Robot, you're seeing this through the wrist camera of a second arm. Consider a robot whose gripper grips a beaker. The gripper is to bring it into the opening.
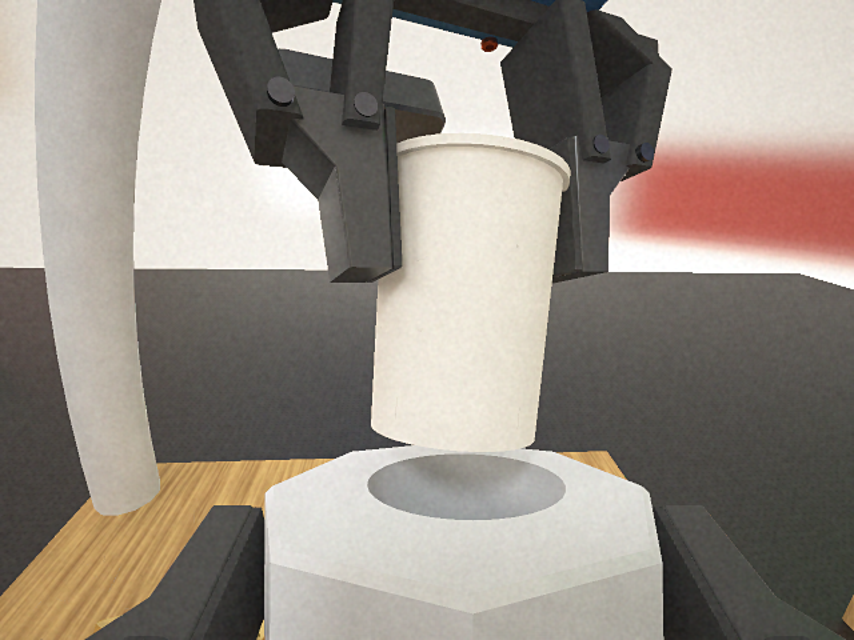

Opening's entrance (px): (465, 479)
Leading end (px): (452, 428)
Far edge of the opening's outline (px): (464, 453)
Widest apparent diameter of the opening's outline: 198 px
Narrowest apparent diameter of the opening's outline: 66 px
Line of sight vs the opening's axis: 72 degrees
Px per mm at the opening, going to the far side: 1.5
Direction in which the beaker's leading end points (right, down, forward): [-0.08, 1.00, -0.02]
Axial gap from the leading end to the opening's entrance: 10 mm
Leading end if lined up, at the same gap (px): (465, 435)
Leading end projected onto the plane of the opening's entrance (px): (452, 469)
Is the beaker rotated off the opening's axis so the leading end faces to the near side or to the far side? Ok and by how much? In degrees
1 degree to the far side
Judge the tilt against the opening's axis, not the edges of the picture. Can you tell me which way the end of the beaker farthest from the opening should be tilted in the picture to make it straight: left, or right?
Left
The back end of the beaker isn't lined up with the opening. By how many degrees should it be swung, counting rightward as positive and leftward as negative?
-5°
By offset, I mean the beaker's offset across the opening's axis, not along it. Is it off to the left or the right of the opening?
left
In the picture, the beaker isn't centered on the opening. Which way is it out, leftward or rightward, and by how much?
Leftward, 3 mm
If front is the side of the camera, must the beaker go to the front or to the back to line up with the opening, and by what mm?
To the front, 7 mm.
